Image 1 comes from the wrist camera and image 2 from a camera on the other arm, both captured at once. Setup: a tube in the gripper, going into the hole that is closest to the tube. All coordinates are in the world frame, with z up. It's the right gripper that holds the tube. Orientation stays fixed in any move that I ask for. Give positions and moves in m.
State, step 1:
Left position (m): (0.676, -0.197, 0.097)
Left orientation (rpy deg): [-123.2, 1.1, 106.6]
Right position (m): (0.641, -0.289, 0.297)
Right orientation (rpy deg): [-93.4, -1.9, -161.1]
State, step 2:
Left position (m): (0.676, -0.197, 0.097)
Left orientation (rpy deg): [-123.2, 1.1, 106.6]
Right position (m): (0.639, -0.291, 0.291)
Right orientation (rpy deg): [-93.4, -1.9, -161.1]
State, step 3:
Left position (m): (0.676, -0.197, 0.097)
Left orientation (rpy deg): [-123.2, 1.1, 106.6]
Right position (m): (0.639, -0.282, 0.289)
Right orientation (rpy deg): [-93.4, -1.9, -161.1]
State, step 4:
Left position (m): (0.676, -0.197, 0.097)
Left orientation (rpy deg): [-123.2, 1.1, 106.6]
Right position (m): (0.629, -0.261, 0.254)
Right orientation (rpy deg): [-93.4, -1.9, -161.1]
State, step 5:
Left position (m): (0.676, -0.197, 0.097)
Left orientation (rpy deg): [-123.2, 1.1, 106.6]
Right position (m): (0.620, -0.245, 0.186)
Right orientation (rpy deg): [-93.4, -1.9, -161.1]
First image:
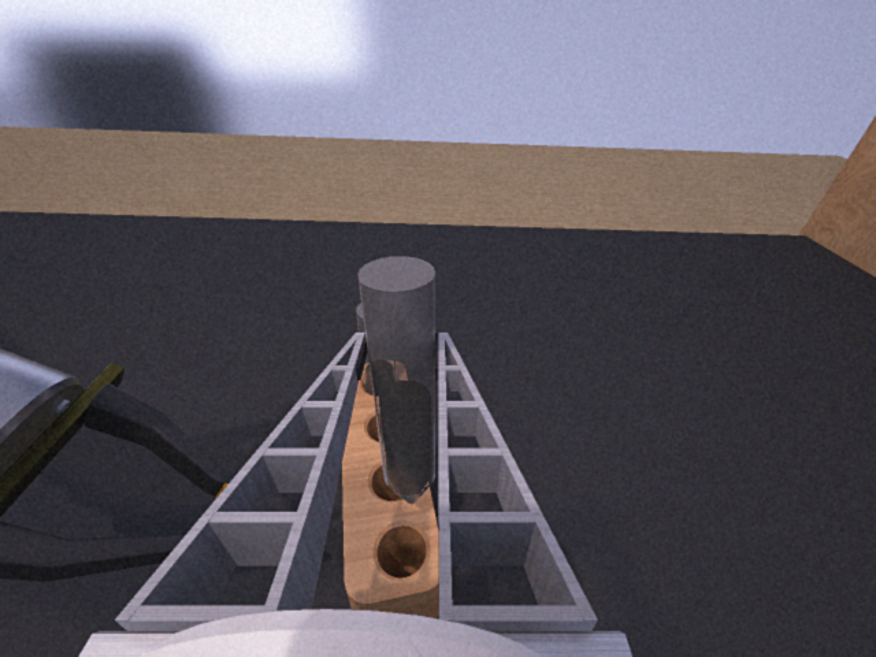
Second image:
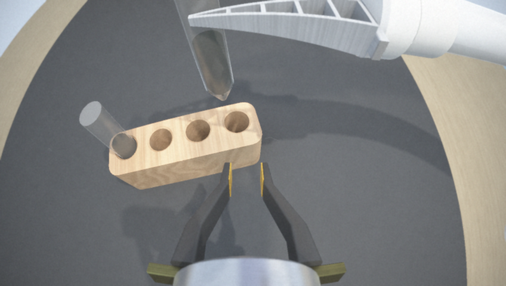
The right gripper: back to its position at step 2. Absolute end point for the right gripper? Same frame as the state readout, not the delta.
(0.639, -0.291, 0.291)
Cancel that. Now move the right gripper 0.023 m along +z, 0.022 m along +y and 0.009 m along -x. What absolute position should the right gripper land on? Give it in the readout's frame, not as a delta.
(0.611, -0.223, 0.209)
